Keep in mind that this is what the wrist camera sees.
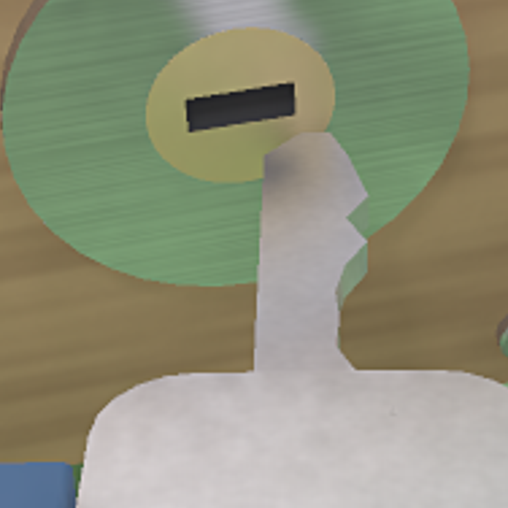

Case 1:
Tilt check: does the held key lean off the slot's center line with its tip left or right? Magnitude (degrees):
right, 9 degrees
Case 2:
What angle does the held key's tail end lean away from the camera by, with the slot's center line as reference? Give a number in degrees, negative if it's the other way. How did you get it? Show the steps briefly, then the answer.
If it were straight, the held key would be seen about 40° from end-on
It's seen about 29° from end-on
Its tail end leans 40 - 29 = 11° toward the camera, so its tip points away from the camera
=> -11
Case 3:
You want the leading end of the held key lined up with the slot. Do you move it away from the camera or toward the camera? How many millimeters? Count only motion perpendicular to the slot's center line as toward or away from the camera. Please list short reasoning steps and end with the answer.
Tip at [315, 147], slot at [241, 106]
Gap along the axis ≈ 0.5 mm
Pushed straight in, it lands at [313, 142]
Its miss has a component of 55.2 px away from the camera
Scale that way ≈ 11.64 px/mm
Offset = 55.2 / 11.64 = 4.7 mm
=> toward, 4.7 mm
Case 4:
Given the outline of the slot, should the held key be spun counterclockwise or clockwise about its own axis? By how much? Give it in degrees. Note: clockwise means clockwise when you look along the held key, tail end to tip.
counterclockwise, 3 degrees
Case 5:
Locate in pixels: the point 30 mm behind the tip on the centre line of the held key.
[316, 427]
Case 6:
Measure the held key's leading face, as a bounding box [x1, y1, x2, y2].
[300, 132, 330, 161]
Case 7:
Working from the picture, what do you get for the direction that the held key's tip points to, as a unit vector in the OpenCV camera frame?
[0.00, -0.38, 0.93]
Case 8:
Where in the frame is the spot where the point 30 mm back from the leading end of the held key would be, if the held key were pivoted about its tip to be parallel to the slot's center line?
[426, 489]
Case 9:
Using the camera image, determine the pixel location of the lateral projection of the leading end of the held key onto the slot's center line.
[242, 111]
